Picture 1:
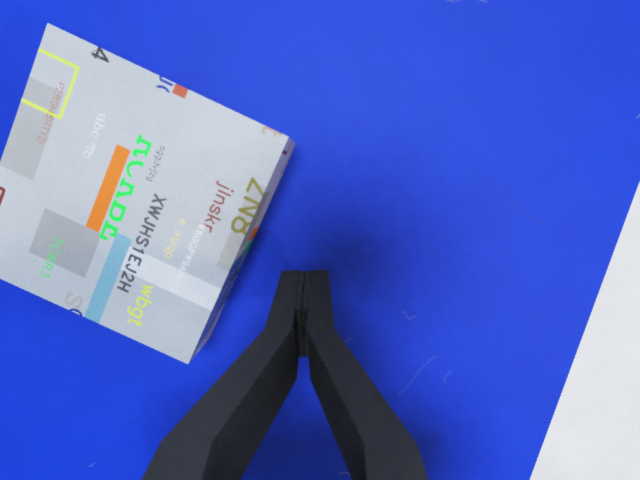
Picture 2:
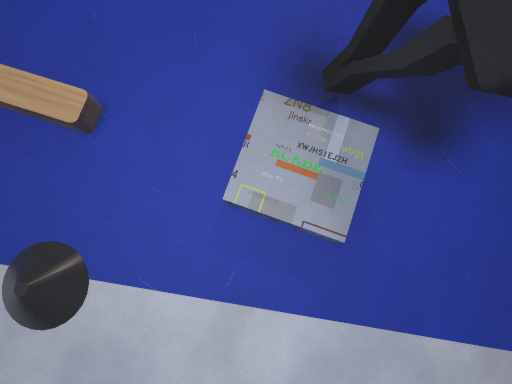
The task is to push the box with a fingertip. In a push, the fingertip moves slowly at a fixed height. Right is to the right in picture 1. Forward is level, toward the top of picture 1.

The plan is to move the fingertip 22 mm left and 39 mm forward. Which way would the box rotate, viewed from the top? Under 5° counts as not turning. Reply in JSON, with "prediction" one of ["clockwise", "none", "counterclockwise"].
{"prediction": "counterclockwise"}
